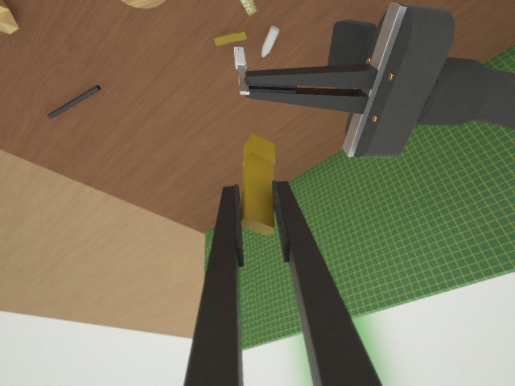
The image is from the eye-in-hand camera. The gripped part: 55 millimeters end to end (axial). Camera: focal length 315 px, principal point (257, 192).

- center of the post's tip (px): (244, 92)
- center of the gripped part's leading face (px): (259, 145)
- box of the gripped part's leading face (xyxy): [243, 133, 275, 156]
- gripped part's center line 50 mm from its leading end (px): (257, 217)
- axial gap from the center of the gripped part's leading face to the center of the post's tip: 70.4 mm
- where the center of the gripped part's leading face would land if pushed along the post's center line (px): (250, 93)
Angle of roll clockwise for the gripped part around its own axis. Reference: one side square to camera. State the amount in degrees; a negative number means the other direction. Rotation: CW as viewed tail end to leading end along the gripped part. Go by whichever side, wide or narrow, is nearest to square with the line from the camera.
+28.0
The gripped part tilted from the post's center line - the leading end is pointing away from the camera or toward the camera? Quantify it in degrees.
toward, 5.8 degrees
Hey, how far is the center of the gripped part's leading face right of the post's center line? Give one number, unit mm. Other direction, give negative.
+3.8
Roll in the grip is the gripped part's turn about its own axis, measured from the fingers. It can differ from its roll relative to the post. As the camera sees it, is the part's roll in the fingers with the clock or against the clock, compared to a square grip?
with the clock
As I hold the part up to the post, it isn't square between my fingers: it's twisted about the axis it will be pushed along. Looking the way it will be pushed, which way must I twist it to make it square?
Counterclockwise
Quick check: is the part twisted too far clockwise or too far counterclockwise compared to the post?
clockwise
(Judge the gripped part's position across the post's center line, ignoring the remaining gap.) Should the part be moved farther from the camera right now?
No
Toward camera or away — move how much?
1.1 mm toward the camera.
